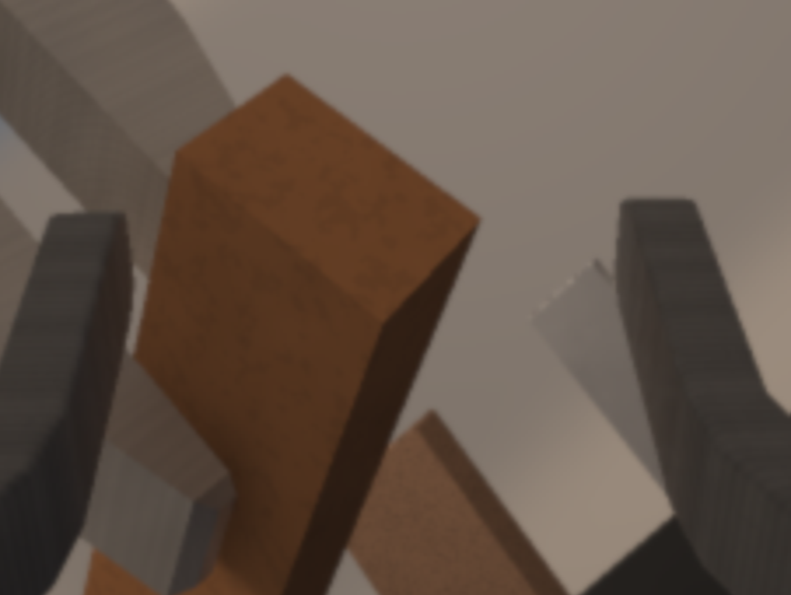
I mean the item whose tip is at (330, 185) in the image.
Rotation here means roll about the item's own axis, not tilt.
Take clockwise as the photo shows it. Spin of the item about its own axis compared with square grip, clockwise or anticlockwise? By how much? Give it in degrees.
6.1° anticlockwise

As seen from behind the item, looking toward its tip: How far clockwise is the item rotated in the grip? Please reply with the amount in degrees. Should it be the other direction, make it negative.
6.1

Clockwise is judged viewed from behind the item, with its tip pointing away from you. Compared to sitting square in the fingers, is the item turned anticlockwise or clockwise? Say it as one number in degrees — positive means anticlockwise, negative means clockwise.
-6.1

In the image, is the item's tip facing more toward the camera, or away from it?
toward
